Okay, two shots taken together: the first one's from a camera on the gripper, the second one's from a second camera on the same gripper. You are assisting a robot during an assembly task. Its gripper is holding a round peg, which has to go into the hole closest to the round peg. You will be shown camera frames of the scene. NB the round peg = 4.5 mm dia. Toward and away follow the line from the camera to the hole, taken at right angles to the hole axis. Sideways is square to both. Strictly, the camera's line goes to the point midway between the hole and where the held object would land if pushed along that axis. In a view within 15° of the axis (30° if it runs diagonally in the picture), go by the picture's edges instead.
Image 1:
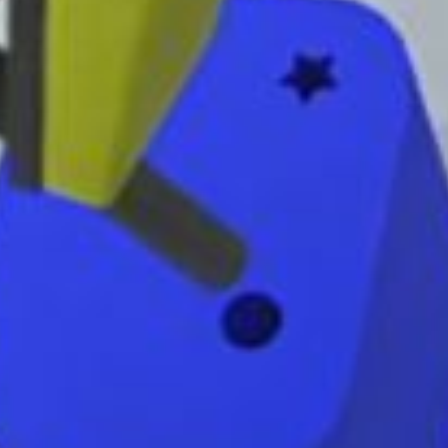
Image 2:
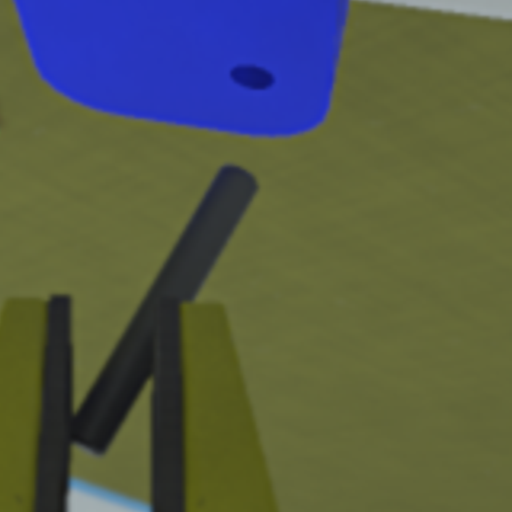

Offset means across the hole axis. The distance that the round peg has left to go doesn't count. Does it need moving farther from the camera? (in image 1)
Yes.

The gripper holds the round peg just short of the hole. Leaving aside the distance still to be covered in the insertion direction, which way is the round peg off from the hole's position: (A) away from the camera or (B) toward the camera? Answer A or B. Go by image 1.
B
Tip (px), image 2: (241, 175)
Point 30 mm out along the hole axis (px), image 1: (129, 120)
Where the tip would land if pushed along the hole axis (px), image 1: (262, 328)
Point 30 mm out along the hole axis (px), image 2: (193, 346)
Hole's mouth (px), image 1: (251, 320)

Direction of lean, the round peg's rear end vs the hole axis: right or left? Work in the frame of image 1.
Left
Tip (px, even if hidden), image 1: (224, 264)
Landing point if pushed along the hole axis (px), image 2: (261, 81)

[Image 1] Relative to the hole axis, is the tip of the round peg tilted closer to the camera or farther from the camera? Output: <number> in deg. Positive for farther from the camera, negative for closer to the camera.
-10

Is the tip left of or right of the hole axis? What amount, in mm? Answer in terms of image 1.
0.4 mm right
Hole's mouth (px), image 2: (252, 77)
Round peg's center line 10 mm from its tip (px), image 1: (141, 201)
